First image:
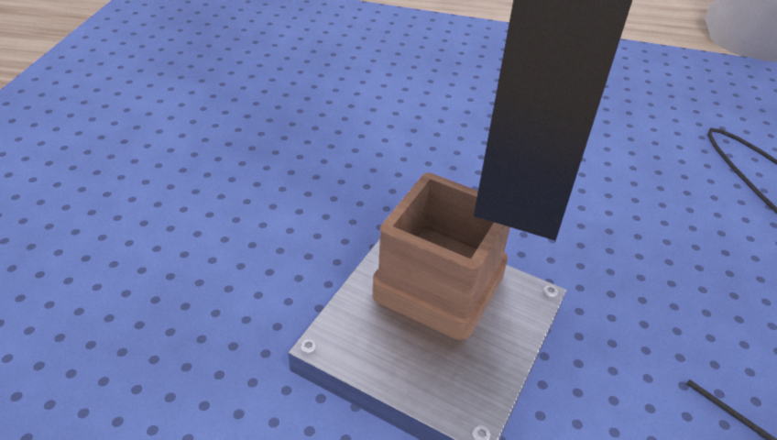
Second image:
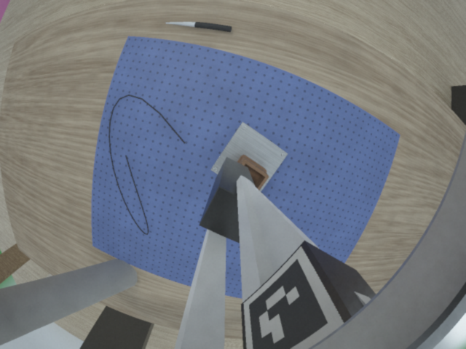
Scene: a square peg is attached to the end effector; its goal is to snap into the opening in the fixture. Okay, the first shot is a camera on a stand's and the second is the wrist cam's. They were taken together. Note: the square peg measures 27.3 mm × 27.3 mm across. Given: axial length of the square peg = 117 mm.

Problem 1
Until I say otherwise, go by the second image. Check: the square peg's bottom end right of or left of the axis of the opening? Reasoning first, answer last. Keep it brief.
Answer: Tip at x=231, y=172, opening at x=248, y=180
Gap along the axis ≈ 19.1 mm
Pushed straight in, it lands at x=231, y=169
Its miss has a component of 16.8 px left
Scale that way ≈ 0.8 px/mm
Offset = 16.8 / 0.8 = 21.0 mm
Final answer: Left
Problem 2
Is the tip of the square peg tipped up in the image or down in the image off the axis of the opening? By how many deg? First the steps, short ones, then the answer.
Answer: Tip at x=231, y=172
50 mm back along its center line: x=231, y=184
If it were straight, that would be at x=231, y=184
The difference has a component of 0.0 px down in the image
At about 1.07 px/mm, that's 0.0 / 1.07 = 0.0 mm
Its rear end leans asin(0.0 / 50) = 0° that way
Final answer: 0 deg
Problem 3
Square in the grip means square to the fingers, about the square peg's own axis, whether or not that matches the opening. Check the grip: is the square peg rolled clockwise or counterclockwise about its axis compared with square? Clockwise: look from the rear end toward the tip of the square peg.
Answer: Counterclockwise
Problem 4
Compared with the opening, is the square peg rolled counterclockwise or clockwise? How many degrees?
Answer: Counterclockwise, 7 deg
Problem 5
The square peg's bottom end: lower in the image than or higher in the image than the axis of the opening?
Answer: Higher
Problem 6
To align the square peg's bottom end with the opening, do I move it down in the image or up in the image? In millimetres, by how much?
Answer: Down, 14.5 mm
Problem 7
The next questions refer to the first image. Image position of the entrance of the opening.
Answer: x=449, y=216
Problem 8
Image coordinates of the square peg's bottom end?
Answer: x=523, y=203
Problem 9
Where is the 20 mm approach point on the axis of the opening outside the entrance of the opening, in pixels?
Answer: x=455, y=175
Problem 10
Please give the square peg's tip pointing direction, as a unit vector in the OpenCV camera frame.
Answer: [-0.04, 0.72, 0.69]
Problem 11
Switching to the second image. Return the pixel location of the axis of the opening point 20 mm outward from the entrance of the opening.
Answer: x=249, y=184
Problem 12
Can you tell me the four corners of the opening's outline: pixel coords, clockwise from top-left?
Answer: x=245, y=163, x=265, y=177, x=251, y=196, x=231, y=183
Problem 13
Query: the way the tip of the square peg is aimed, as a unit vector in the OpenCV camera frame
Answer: [0.01, -0.22, 0.98]
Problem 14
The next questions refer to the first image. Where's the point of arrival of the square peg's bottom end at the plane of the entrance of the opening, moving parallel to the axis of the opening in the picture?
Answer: x=513, y=242
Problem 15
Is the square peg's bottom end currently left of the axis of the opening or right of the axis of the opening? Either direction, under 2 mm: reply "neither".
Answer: Right
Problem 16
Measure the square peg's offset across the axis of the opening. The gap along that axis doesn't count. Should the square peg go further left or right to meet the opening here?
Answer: left
